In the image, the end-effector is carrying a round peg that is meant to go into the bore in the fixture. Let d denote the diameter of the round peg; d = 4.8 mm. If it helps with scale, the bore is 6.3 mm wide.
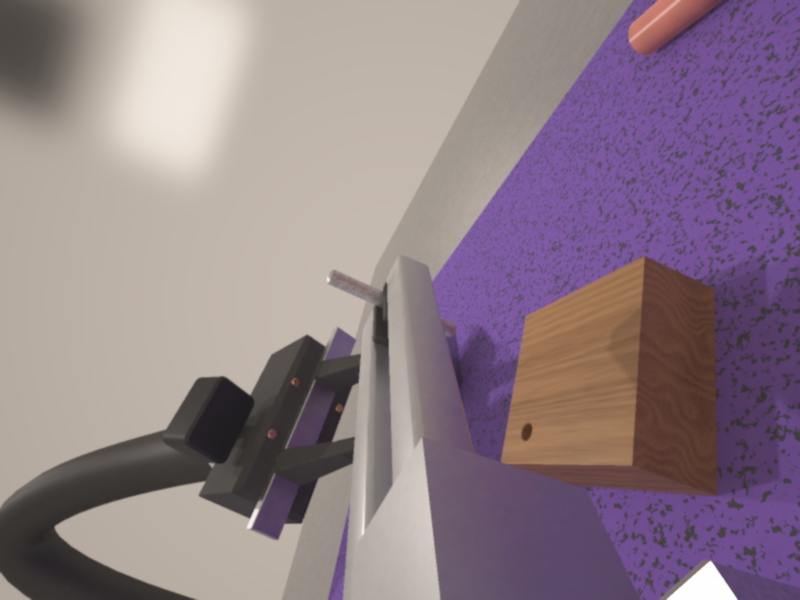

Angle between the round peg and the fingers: 92°
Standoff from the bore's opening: 40 mm

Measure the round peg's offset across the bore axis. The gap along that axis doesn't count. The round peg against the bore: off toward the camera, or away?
toward the camera

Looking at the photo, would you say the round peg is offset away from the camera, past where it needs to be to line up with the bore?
No
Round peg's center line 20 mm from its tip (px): [397, 306]
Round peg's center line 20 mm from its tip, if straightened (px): [396, 308]
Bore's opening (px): [526, 431]

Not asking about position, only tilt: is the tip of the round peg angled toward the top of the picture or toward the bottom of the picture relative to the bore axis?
Down

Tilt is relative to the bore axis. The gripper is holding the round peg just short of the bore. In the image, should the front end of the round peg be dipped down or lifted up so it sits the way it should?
up
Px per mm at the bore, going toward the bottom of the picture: 2.9
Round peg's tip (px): [454, 331]
